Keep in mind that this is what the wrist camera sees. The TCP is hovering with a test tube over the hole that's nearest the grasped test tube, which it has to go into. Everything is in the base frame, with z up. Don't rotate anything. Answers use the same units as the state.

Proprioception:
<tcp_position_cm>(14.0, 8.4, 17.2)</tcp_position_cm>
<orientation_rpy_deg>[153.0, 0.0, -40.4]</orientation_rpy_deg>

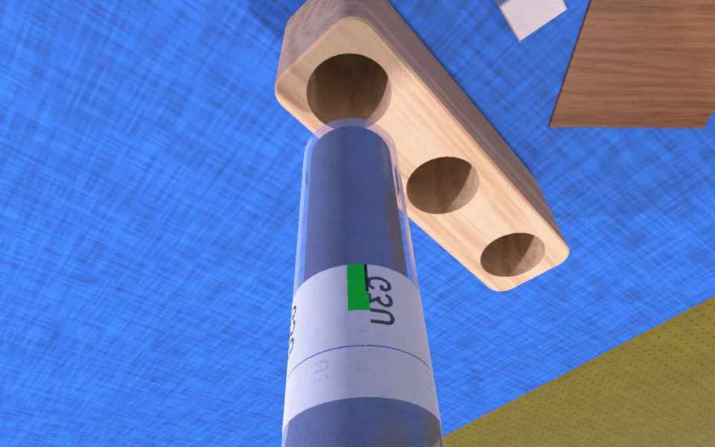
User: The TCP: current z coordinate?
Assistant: 17.2
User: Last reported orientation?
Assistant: [153.0, 0.0, -40.4]
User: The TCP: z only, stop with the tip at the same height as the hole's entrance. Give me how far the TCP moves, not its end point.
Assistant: (0.0, 0.0, -3.2)
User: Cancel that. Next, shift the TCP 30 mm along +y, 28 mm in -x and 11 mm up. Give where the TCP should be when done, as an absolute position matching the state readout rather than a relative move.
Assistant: (11.2, 11.4, 18.3)
